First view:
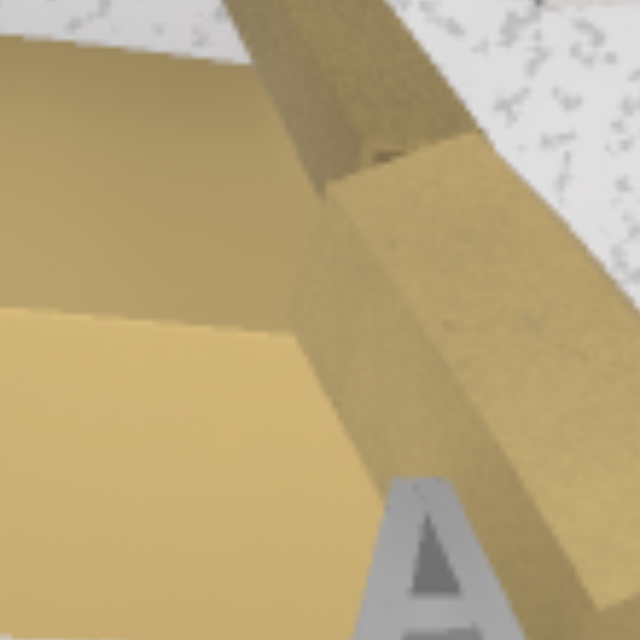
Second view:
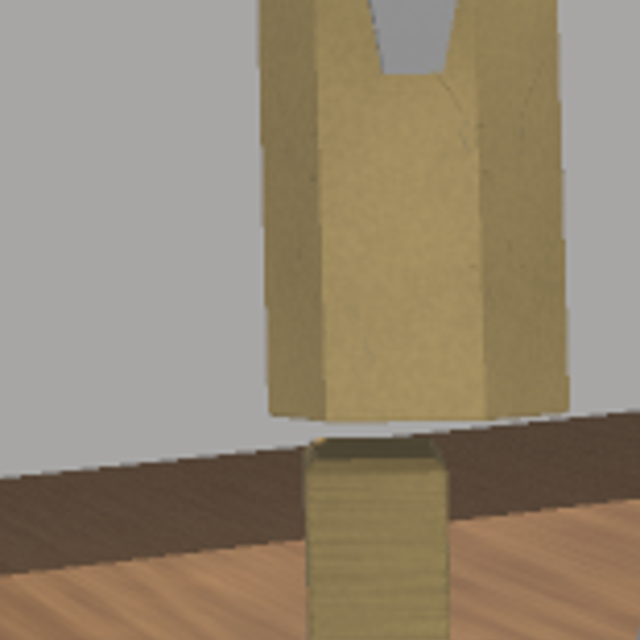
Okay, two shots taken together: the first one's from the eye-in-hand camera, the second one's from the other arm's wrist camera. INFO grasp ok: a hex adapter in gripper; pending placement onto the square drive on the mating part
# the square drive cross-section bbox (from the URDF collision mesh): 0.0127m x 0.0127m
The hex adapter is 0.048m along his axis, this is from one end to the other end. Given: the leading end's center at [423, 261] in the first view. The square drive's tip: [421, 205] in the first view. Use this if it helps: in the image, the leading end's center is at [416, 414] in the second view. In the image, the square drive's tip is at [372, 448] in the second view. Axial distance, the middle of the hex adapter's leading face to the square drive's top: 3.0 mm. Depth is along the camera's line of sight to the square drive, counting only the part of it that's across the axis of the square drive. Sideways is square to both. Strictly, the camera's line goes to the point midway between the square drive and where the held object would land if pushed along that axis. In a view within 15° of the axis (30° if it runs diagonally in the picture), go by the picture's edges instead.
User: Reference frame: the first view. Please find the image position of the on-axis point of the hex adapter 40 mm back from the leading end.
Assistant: [637, 586]

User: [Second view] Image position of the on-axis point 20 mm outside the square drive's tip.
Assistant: [367, 232]

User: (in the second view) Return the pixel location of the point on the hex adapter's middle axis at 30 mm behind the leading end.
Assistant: [407, 89]

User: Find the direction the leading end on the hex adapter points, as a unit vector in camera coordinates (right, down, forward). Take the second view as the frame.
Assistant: [0.02, 1.00, -0.03]

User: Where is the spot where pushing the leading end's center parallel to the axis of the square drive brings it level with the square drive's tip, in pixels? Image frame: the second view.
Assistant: [417, 447]

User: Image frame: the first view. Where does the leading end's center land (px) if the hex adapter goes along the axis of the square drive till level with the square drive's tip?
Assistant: [413, 243]

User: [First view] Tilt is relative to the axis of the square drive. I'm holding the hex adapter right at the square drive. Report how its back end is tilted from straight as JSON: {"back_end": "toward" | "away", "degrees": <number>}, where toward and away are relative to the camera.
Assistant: {"back_end": "away", "degrees": 4}

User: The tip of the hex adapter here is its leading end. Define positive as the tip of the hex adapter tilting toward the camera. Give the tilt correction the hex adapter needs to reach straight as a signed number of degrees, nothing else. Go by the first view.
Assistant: -4

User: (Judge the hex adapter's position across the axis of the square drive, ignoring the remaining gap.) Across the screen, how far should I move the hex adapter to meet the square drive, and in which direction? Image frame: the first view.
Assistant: 2.4 mm to the right

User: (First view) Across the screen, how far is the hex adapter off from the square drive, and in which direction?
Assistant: 2.4 mm to the left

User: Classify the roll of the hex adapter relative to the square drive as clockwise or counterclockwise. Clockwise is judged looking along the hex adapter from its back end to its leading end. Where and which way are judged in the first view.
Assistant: clockwise

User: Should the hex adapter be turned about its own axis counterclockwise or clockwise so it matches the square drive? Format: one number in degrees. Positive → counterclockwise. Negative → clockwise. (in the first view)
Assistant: +8

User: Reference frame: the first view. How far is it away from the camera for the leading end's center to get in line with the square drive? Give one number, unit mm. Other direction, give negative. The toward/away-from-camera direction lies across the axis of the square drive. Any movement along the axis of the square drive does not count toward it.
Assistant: -3.3
